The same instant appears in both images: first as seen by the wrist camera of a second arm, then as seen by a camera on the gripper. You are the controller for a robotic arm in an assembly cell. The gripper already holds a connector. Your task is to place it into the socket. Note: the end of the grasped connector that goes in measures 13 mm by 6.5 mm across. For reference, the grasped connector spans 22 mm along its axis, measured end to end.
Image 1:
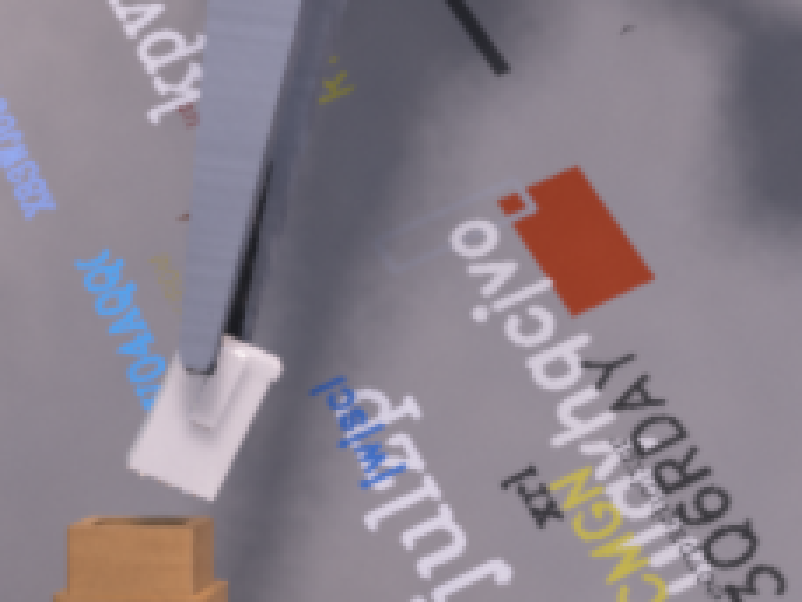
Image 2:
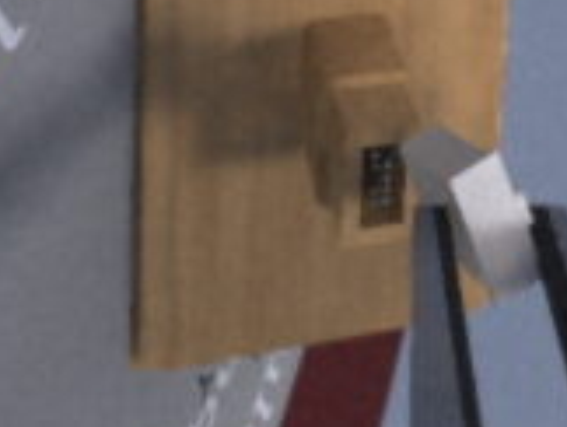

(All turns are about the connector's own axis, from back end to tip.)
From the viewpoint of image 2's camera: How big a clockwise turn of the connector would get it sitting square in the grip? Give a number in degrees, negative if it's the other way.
23
